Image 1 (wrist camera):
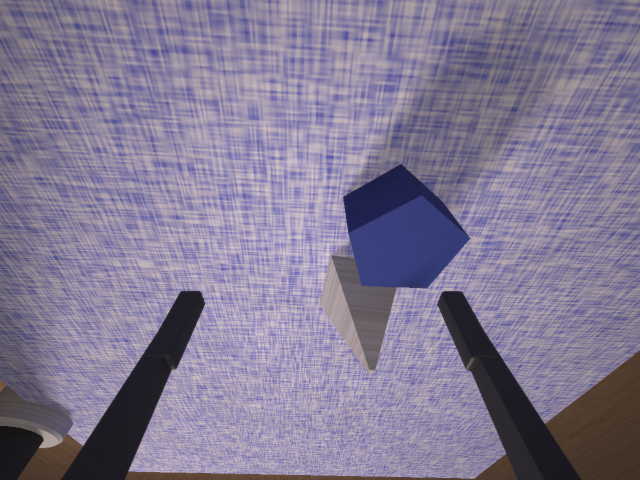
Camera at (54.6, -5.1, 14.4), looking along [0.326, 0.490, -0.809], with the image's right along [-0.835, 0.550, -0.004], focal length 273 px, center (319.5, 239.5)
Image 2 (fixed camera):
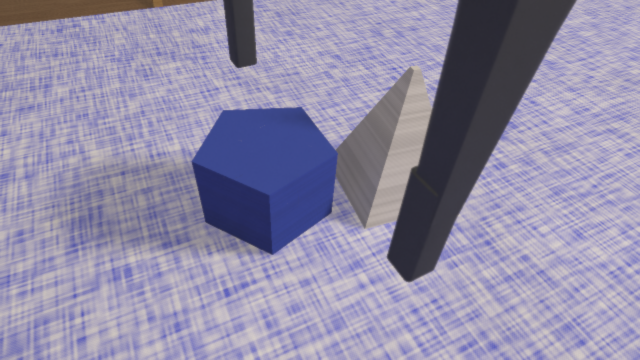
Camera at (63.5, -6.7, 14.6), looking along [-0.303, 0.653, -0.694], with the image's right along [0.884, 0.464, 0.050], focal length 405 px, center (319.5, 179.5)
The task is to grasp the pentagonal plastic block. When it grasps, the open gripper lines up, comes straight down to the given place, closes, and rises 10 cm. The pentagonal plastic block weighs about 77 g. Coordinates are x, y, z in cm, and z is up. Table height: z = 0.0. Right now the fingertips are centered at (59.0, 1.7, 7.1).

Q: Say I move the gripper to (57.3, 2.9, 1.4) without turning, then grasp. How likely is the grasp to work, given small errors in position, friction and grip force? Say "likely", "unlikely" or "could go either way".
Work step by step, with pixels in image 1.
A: Open fingertips: (277, 221) and (441, 221)
Their height above the table: 1.4 cm
Way in: a finger hits the pentagonal plastic block at (461, 241).
Answer: unlikely

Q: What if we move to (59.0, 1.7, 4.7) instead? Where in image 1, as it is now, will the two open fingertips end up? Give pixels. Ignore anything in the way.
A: (221, 258) and (420, 258)

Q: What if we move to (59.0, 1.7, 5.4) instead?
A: (217, 267) and (424, 267)

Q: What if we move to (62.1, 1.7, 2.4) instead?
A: (194, 254) and (356, 254)

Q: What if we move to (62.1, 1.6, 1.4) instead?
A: (199, 243) and (353, 243)

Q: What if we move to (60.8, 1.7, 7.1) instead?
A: (173, 313) and (396, 313)

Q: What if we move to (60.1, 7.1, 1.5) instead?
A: (283, 285) and (421, 286)
